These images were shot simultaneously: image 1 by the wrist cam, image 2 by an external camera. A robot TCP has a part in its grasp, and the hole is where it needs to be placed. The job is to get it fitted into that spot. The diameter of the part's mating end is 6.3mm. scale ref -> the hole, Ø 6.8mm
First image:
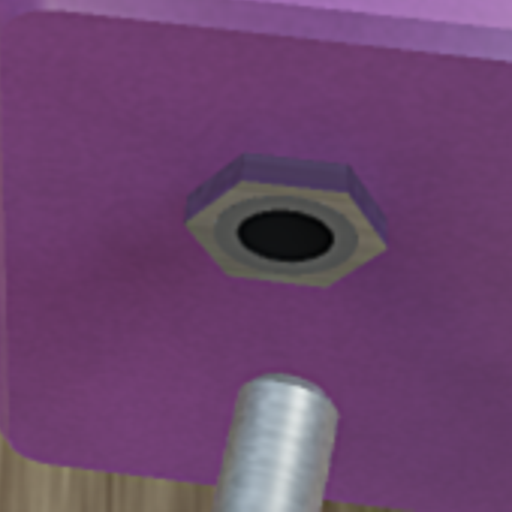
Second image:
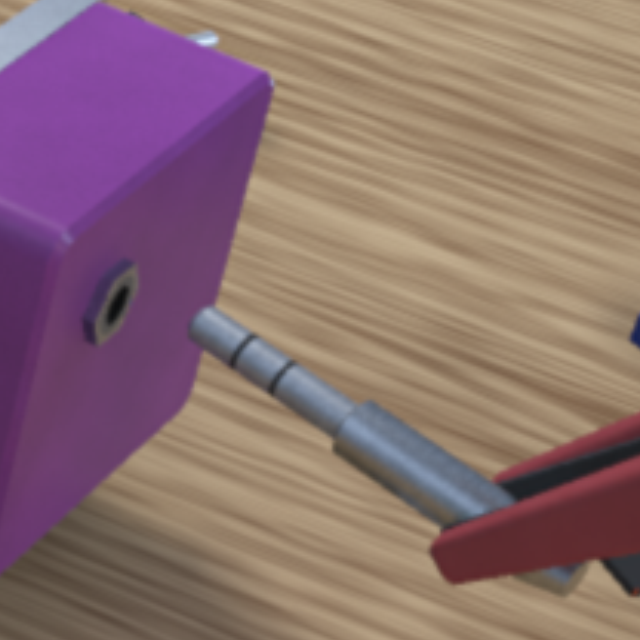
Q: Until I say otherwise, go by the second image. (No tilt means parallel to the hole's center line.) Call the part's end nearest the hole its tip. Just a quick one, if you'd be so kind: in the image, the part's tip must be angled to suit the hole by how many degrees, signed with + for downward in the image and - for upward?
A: +9°

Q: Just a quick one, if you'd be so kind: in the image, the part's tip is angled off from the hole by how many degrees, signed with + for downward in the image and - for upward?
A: -9°

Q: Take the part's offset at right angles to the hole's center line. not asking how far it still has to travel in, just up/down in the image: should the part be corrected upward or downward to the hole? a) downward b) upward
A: a

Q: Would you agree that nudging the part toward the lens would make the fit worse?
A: Yes

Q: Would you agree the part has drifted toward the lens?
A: Yes

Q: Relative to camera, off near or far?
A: Near

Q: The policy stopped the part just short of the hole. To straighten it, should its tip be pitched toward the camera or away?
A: Its tip should be pitched toward the camera.

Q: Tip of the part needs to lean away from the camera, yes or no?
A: No

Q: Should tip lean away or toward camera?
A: toward
